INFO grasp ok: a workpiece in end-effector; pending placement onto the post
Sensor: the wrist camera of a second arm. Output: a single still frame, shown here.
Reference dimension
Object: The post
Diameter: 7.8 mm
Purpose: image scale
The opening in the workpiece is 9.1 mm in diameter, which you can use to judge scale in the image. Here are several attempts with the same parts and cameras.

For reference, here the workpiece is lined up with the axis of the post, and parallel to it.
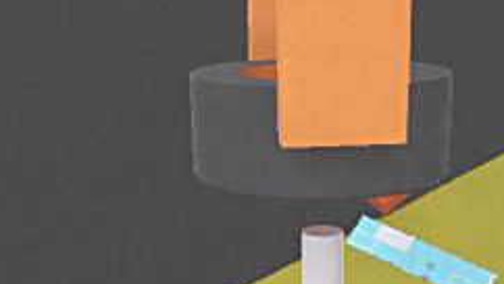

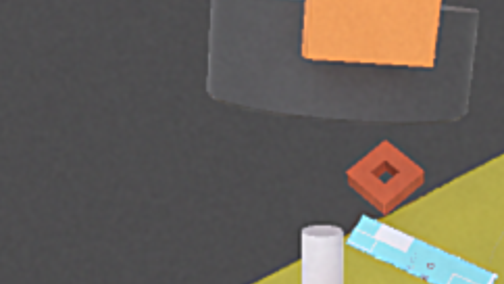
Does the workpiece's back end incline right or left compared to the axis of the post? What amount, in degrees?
5° right
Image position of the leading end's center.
[336, 103]
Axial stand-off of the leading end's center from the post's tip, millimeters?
24.6 mm

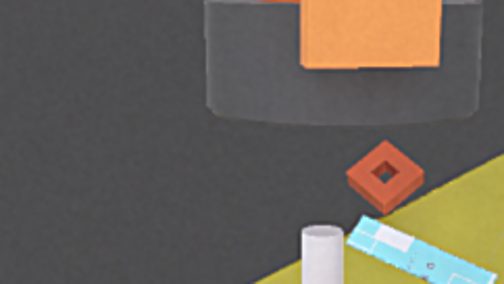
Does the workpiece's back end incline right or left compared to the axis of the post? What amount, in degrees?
0°
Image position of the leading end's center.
[342, 108]
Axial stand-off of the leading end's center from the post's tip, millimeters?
24.5 mm

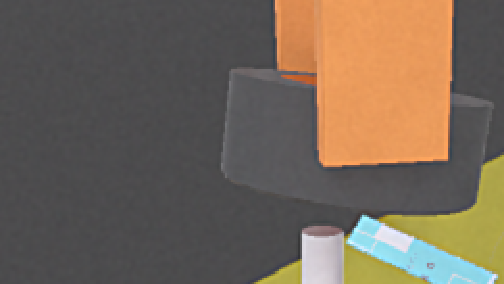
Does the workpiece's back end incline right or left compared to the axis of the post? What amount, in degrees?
7° right
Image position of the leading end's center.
[348, 186]
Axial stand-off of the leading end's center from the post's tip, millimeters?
9.4 mm

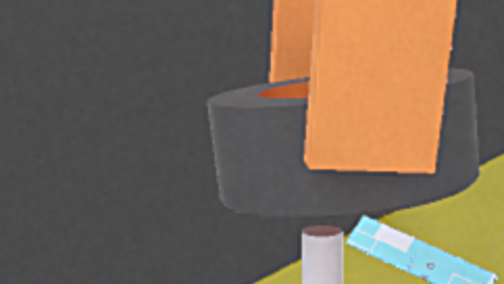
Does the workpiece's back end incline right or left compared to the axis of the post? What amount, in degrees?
6° left
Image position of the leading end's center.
[349, 186]
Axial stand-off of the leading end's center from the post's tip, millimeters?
9.7 mm

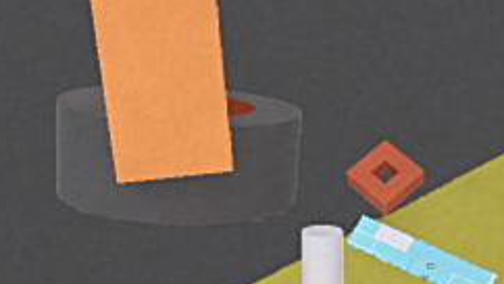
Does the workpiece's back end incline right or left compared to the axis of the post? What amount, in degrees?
5° right
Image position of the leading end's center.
[178, 194]
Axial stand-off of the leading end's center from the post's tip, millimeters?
4.4 mm
